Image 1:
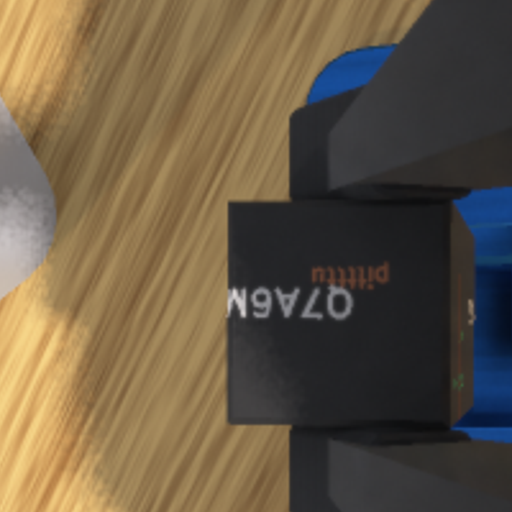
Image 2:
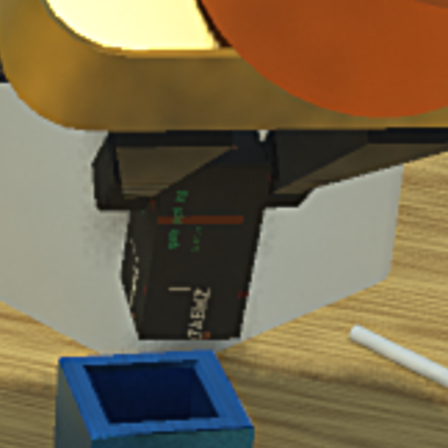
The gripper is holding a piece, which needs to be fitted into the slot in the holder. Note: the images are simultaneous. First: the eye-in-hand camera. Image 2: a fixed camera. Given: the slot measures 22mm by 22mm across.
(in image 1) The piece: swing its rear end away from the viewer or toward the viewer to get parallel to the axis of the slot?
Away

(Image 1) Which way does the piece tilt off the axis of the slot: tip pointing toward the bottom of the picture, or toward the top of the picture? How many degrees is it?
1 degree down

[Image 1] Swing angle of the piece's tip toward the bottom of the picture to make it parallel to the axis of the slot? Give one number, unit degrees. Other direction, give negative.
-1

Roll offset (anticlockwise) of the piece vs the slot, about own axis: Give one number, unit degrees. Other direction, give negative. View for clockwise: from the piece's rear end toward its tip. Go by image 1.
-1

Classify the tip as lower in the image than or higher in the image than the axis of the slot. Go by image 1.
Higher

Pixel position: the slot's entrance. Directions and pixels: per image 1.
(432, 347)

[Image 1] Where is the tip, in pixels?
(391, 321)

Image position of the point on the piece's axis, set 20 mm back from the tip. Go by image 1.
(368, 317)

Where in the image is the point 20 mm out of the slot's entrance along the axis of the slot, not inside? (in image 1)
(387, 352)

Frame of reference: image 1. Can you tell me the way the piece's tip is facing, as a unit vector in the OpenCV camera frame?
[0.17, 0.01, 0.98]

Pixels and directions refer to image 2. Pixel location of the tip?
(178, 310)

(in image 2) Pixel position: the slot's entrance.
(154, 391)

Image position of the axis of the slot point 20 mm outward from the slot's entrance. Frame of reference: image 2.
(160, 301)

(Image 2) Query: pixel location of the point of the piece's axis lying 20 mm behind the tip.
(193, 226)

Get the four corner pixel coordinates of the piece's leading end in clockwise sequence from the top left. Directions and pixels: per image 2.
(123, 281), (215, 281), (235, 339), (141, 340)

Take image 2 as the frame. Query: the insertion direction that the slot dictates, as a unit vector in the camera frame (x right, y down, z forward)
[-0.07, 0.84, 0.54]

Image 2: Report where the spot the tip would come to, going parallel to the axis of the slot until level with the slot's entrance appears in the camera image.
(172, 389)

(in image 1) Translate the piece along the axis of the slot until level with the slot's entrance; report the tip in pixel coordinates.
(430, 319)

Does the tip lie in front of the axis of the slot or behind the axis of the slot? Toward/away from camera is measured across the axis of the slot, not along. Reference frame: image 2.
Behind
